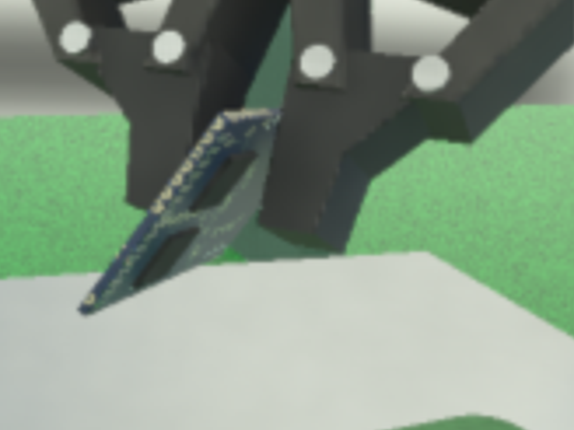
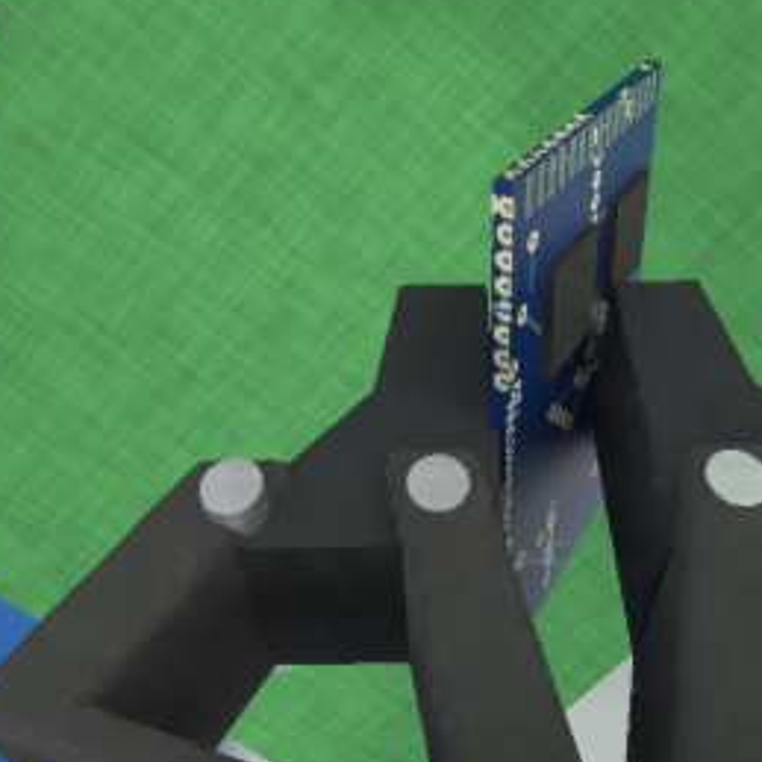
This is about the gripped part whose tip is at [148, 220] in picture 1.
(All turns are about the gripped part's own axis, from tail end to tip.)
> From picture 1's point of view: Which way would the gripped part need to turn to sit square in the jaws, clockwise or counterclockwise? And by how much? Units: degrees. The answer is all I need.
Counterclockwise, 31.5°

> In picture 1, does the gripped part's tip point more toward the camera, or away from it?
Toward

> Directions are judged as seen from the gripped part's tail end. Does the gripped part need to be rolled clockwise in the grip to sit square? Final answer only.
Yes

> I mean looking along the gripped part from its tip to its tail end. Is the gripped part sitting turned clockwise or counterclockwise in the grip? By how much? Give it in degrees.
Clockwise, 31.5°

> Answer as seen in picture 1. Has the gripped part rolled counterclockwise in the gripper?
No
